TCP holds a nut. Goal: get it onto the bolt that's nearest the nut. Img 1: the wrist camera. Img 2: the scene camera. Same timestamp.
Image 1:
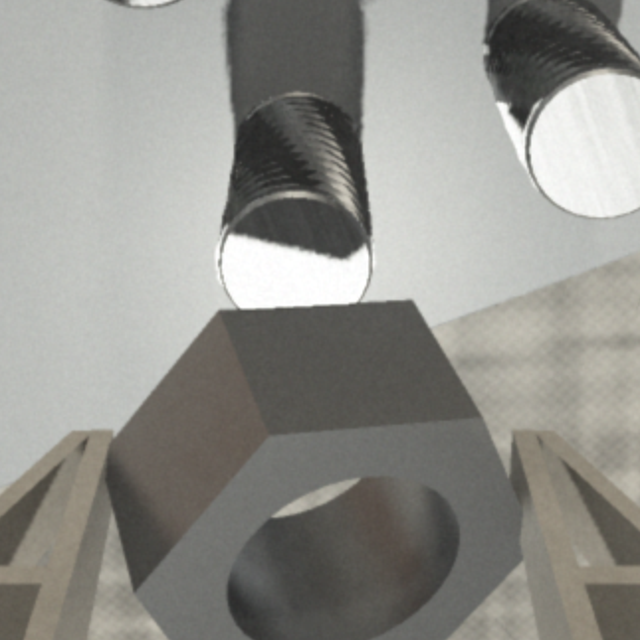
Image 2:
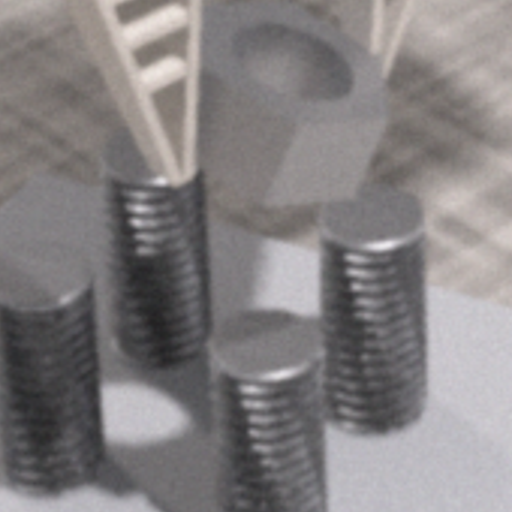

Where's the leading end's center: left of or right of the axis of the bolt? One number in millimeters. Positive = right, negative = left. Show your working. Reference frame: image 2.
Leading end at (258, 143), bolt at (266, 340)
Gap along the axis ≈ 32.9 mm
Pushed straight on, it lands at (265, 340)
Its miss has a component of 0.1 px left
Scale that way ≈ 7.34 px/mm
Offset = 0.1 / 7.34 = 0.0 mm
So: 0.0
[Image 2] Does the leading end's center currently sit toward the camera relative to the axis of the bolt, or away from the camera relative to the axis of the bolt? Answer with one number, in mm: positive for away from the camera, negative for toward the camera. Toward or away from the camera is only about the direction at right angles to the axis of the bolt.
0.0
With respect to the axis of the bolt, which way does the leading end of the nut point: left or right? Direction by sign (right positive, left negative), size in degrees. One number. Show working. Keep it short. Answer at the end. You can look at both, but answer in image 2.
Leading end at (258, 143)
10 mm back along its center line: (284, 83)
If it were straight, that would be at (256, 81)
The difference has a component of 27.6 px right
At about 7.67 px/mm, that's 27.6 / 7.67 = 3.6 mm
Its tail end leans asin(3.6 / 10) = 21° that way, so its leading end points left
So: -21
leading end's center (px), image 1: (290, 436)
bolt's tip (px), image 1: (295, 265)
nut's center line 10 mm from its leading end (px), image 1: (330, 530)
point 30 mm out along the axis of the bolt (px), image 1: (291, 418)
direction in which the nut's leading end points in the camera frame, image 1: [-0.29, -0.52, 0.80]
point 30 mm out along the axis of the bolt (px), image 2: (259, 161)
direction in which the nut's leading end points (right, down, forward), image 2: [-0.36, 0.82, 0.45]
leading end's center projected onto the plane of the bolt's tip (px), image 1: (295, 264)
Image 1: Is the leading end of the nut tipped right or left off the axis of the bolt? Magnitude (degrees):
left, 17°
